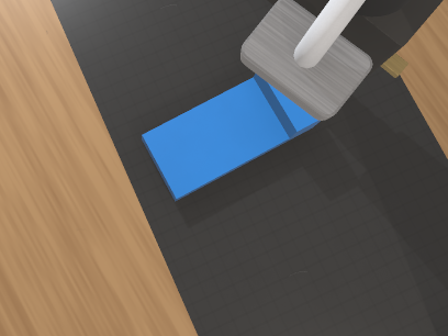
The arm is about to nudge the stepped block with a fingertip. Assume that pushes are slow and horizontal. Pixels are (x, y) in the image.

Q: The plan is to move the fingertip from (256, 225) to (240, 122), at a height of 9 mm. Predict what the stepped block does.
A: It slides along with almost no turn.
